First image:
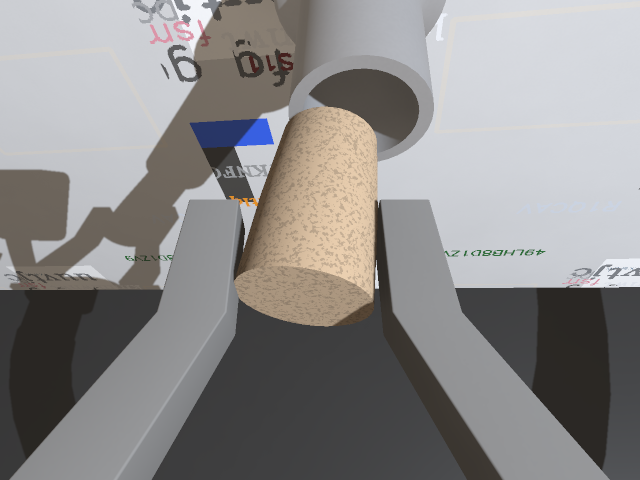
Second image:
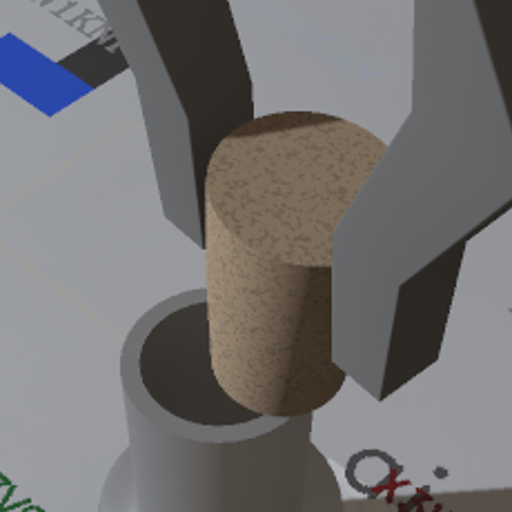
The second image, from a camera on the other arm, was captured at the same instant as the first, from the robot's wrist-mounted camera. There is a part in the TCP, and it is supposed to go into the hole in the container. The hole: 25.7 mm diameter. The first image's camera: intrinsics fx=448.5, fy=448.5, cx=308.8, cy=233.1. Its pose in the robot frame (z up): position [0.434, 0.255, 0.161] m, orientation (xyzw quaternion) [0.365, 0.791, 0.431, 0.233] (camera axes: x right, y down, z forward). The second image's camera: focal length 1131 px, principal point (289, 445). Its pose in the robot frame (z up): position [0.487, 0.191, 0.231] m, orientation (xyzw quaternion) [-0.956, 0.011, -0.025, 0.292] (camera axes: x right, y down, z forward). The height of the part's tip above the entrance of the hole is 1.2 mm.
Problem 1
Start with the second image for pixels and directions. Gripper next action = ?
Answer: Tilt the part's rear end 4° left and 4° to the far side, pivoting on its tip. Shift the part 9.8 mm left. Then push it straight in.
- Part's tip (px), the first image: (329, 142)
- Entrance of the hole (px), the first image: (359, 116)
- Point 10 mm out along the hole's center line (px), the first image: (360, 150)
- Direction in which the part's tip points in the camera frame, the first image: [0.15, -0.84, 0.51]
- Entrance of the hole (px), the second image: (219, 361)
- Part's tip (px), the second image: (279, 358)
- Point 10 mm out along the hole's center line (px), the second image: (218, 320)
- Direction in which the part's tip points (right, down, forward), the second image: [-0.10, 0.50, 0.86]
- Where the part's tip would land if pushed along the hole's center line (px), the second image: (279, 362)
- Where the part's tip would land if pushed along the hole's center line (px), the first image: (329, 138)

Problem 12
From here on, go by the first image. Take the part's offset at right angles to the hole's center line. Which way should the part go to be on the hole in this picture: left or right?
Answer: right

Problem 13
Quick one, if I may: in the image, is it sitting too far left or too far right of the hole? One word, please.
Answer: left
